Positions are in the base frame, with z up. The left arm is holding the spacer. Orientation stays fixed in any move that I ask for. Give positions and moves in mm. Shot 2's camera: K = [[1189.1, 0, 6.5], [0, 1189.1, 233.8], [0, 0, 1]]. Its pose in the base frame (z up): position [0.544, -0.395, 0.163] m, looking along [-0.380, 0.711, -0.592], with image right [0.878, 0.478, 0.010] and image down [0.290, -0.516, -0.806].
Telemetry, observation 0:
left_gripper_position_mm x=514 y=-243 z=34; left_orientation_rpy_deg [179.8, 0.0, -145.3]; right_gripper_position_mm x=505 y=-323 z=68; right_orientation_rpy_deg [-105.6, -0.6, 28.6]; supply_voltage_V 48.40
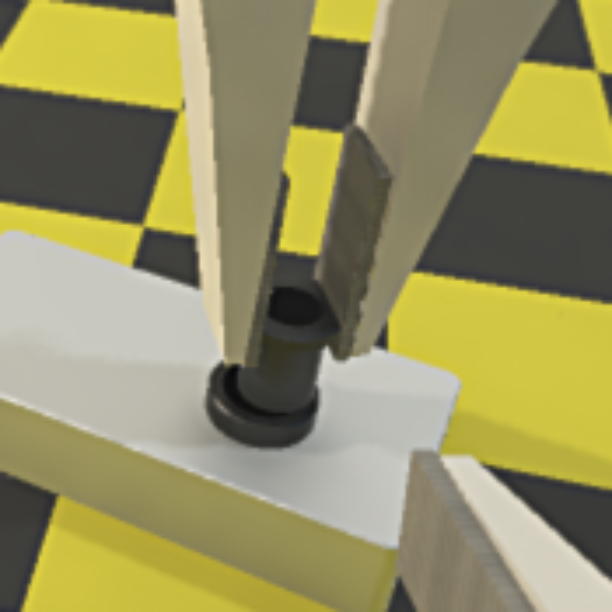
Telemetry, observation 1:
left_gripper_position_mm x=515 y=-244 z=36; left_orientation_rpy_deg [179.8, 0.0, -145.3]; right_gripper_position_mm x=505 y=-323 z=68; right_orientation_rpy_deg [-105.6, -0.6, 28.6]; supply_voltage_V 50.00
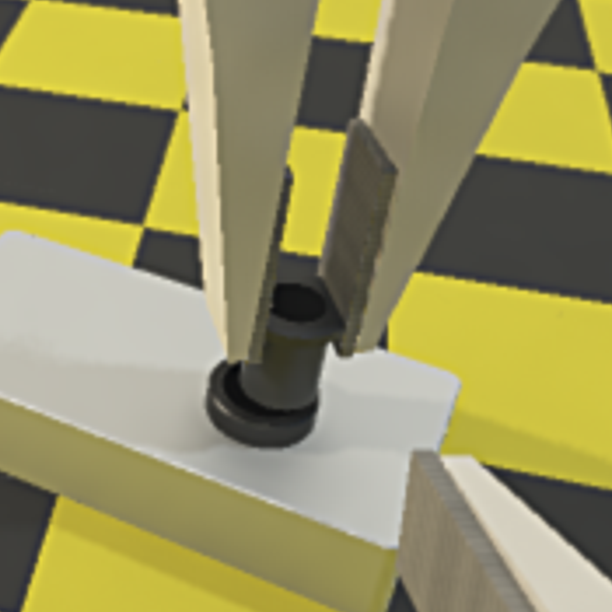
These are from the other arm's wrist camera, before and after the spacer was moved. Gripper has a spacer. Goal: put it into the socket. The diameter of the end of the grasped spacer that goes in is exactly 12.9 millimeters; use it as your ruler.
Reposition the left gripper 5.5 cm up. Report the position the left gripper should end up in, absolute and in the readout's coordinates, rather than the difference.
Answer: x=515 y=-244 z=91
